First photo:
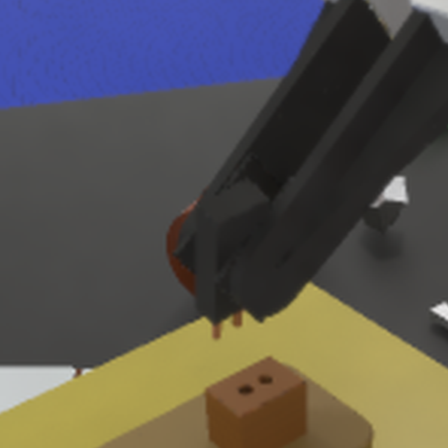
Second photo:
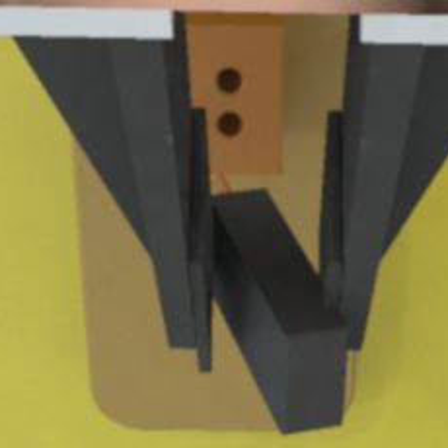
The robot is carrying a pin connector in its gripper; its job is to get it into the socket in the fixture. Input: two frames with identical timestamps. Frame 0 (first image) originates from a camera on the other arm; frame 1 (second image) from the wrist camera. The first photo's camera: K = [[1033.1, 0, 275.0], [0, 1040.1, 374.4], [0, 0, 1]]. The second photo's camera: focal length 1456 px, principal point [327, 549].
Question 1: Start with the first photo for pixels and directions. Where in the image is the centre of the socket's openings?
[255, 384]

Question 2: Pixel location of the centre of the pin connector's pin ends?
[226, 329]

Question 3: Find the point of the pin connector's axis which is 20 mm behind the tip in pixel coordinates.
[230, 260]

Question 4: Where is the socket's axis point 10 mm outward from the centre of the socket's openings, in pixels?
[253, 344]

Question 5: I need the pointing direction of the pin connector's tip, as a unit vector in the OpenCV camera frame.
[-0.07, 0.58, 0.81]

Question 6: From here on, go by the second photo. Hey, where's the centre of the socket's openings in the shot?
[229, 103]

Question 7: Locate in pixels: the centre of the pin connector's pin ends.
[216, 201]

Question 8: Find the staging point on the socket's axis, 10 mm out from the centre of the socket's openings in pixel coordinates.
[227, 134]

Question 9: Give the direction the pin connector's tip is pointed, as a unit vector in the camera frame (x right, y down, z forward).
[-0.31, -0.65, 0.69]

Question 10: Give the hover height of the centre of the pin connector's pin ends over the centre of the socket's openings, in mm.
16 mm

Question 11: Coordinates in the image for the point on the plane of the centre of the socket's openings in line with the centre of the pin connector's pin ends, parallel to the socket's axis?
[220, 148]

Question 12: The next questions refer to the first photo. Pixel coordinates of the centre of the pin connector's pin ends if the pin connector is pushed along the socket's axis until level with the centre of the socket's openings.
[231, 392]

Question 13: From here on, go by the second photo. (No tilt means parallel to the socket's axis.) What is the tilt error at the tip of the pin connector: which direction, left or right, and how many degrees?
Left, 17°

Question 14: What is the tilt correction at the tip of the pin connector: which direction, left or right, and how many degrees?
Right, 17°

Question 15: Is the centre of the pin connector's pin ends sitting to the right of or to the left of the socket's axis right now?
left

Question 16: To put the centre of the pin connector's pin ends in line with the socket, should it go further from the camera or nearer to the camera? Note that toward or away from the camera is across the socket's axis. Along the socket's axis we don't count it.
nearer

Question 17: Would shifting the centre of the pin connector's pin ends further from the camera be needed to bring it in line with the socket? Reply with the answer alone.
no

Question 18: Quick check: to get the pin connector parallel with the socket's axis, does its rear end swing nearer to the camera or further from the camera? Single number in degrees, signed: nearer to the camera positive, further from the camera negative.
5

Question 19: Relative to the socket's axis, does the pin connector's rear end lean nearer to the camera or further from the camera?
further
